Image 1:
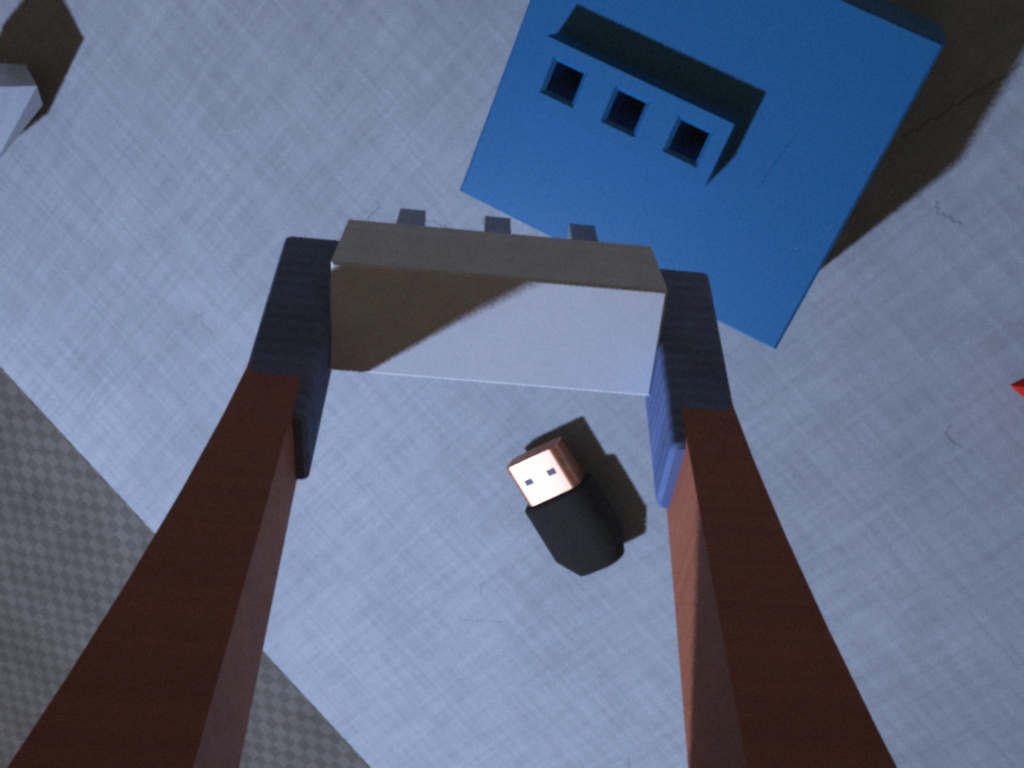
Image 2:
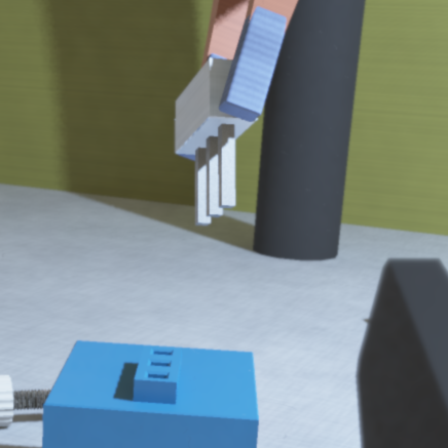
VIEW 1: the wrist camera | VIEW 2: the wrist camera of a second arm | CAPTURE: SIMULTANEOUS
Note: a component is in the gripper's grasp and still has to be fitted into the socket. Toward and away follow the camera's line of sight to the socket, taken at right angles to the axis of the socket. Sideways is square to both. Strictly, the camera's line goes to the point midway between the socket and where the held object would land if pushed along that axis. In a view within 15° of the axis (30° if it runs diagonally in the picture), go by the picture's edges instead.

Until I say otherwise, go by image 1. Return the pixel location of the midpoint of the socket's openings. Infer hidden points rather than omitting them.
(625, 111)
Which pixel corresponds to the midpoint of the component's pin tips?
(496, 229)
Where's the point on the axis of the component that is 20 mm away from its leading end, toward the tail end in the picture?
(496, 277)
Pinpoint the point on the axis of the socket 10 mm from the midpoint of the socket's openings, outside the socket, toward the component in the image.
(610, 119)
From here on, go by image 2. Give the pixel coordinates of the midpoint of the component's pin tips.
(214, 215)
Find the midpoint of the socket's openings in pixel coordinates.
(159, 362)
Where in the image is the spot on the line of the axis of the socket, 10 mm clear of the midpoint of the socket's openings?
(161, 329)
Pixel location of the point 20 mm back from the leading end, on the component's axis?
(214, 144)
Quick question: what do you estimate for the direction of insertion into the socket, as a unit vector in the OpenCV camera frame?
[-0.05, 0.96, 0.28]
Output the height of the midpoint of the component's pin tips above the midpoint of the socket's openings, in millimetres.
44.1
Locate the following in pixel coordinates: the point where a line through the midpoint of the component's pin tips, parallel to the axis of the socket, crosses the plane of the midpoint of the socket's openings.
(203, 368)
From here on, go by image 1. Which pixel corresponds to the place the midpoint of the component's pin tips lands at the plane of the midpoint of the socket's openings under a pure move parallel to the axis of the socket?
(583, 173)
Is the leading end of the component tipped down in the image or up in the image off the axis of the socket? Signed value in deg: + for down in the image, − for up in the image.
-14
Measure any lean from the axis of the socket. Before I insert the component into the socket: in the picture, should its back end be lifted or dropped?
Lifted
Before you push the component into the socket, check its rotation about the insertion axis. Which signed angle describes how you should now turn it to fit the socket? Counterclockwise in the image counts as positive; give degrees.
-16°
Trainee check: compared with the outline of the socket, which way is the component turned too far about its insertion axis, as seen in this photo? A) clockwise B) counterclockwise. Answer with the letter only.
B
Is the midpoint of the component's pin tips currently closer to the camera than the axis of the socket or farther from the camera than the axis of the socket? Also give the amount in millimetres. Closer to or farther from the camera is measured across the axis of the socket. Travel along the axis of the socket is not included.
12.0 mm farther
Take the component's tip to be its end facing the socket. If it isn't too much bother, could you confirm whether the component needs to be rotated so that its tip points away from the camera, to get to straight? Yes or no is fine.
No
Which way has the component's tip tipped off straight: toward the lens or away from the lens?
Away from the lens, by 15°.
